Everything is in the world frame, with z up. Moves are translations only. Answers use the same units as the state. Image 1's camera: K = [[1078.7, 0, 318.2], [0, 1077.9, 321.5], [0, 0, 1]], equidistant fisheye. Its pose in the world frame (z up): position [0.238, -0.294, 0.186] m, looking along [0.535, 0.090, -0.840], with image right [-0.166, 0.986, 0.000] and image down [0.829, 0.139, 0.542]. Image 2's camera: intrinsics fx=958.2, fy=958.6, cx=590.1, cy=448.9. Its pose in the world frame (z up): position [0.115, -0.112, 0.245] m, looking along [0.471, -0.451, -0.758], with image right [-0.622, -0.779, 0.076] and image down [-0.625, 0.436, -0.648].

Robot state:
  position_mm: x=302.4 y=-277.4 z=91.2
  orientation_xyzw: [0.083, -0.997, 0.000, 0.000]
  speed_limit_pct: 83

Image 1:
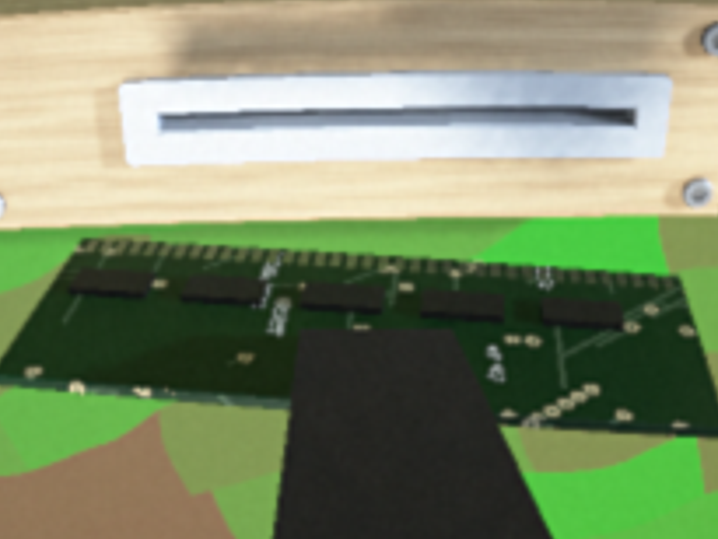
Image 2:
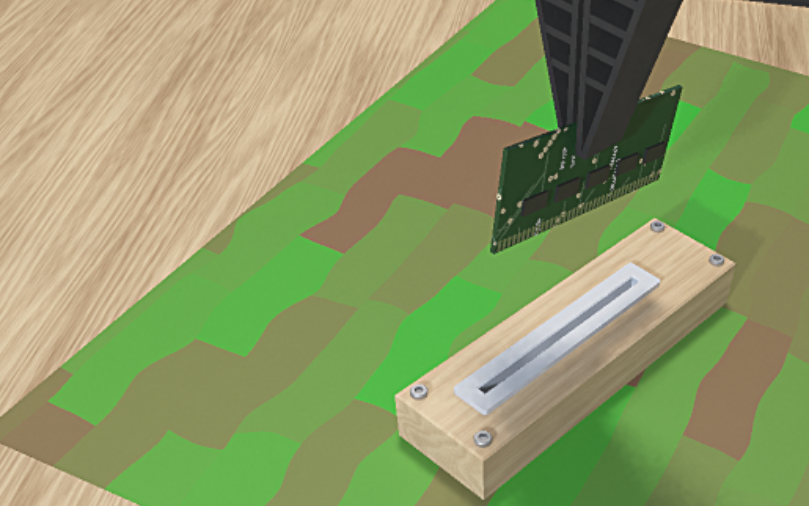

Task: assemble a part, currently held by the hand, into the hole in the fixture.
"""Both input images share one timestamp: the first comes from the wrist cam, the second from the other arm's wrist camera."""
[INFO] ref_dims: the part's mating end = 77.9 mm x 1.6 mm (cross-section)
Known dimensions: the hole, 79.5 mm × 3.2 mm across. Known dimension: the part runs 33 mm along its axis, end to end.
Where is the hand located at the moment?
x=302.4 y=-277.4 z=91.2
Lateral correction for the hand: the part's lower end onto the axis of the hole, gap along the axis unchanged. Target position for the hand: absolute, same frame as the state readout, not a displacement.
x=299.9 y=-271.8 z=91.2
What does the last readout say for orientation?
[0.083, -0.997, 0.000, 0.000]
